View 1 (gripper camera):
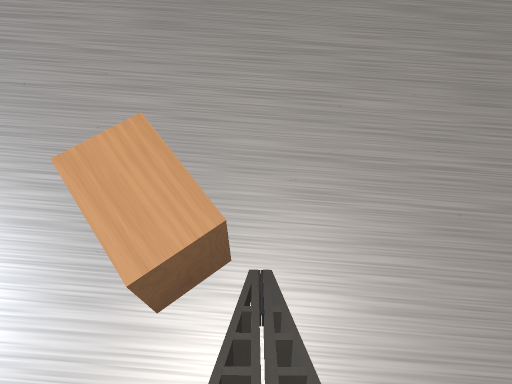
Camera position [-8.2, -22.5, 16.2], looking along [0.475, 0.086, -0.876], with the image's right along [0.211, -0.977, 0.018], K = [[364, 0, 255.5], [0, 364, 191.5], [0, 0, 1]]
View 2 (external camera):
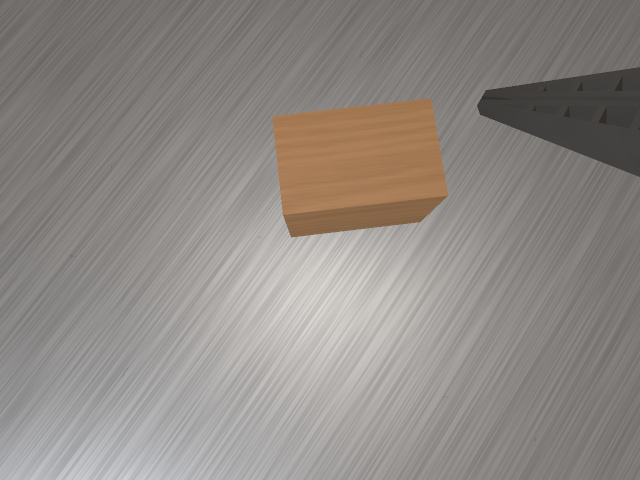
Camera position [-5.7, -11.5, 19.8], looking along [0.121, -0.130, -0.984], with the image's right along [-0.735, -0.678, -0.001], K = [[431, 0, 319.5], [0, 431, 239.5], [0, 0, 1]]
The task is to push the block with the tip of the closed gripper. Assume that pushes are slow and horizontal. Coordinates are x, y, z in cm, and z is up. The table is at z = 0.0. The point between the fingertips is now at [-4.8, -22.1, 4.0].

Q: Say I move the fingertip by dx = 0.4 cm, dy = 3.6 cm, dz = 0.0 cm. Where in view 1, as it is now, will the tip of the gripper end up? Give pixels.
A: [164, 243]

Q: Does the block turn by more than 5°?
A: Yes

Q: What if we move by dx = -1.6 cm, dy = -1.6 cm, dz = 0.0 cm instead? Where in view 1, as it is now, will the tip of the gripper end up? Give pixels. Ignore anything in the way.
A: [298, 336]

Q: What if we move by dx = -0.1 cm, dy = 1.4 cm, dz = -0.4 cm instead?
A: [219, 274]

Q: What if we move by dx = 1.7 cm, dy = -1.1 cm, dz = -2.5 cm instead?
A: [292, 260]

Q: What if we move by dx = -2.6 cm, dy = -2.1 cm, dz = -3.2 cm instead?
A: [297, 375]

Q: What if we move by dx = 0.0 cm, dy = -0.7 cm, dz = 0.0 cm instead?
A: [281, 280]

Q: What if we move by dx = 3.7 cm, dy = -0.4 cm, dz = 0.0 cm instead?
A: [289, 187]

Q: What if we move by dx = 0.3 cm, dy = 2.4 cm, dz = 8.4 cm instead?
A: [124, 65]
